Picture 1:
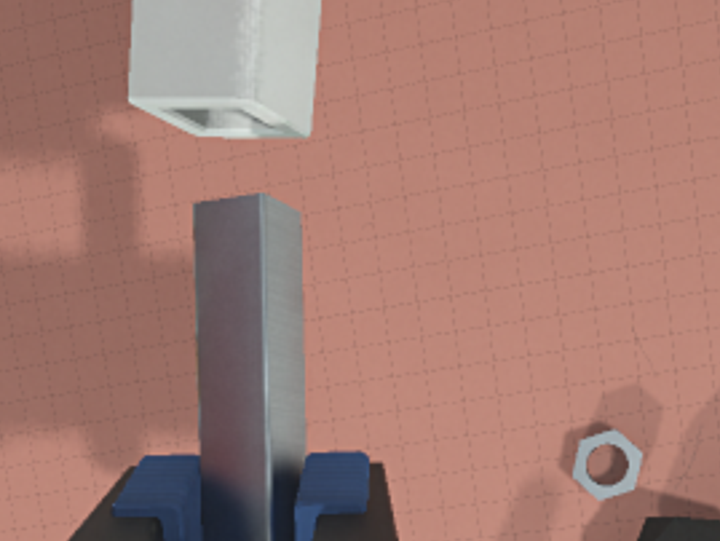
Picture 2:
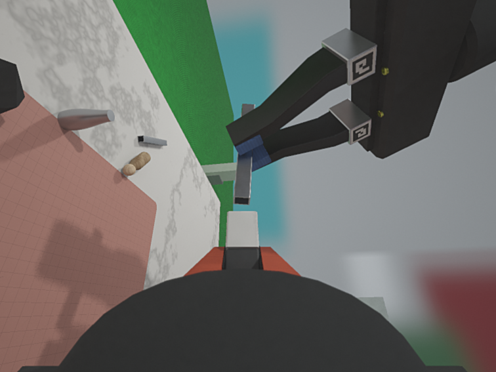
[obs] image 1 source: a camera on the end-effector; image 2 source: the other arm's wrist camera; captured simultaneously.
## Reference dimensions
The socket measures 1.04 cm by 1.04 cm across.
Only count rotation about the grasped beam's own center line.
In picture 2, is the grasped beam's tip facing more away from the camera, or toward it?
toward

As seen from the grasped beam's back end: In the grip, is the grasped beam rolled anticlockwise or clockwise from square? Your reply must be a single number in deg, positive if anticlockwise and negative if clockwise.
23

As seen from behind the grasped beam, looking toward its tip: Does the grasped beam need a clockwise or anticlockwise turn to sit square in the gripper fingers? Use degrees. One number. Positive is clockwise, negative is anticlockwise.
23
